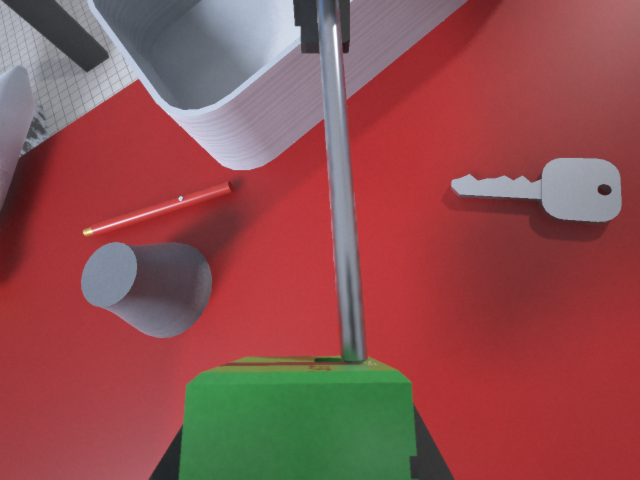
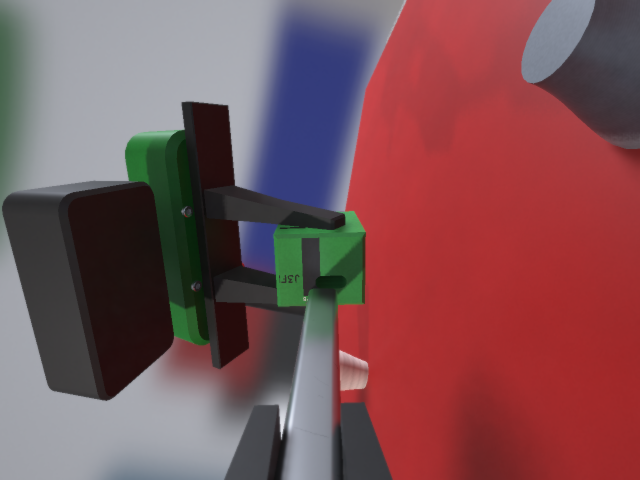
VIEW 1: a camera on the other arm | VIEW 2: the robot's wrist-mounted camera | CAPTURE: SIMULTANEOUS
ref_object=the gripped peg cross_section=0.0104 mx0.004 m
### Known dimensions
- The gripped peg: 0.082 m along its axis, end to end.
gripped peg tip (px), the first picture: [353, 358]
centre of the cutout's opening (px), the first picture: [328, 359]
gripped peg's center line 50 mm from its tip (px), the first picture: [333, 92]
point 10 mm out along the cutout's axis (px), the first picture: [327, 302]
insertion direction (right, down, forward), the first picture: [0.01, 0.97, -0.25]
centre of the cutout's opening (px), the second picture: [331, 282]
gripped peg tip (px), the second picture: [322, 293]
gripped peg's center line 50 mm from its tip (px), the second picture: [316, 375]
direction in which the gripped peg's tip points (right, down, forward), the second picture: [0.04, -0.22, 0.98]
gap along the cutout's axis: 0.4 mm
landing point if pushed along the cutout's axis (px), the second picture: [322, 293]
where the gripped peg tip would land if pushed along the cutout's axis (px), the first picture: [353, 361]

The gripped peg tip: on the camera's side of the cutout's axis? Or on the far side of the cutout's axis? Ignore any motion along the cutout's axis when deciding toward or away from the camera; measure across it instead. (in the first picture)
camera's side

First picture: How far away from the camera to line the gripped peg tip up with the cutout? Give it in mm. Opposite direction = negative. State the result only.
2.7

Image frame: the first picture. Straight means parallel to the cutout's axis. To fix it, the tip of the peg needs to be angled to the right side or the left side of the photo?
It needs to be angled to the left side.

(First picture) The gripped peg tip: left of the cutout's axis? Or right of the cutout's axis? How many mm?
right, 4.3 mm

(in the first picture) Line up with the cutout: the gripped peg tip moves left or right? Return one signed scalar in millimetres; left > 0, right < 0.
4.3

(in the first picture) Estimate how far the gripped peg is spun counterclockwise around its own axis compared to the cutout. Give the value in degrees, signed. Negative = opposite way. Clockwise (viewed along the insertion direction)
0.0

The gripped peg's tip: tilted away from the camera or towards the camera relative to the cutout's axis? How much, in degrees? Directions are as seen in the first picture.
away, 2.9 degrees

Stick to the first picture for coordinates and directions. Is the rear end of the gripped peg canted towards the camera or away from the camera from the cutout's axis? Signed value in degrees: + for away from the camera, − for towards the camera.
-2.9

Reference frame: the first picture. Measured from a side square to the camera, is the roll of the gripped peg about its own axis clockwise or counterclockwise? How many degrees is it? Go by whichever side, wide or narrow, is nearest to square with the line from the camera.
counterclockwise, 5.3 degrees

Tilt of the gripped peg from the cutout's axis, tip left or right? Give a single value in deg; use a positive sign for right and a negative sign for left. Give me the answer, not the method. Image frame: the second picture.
2.6

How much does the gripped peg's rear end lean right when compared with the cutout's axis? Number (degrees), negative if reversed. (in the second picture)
-2.6

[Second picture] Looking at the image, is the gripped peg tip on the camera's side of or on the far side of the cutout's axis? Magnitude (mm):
far side, 4.0 mm
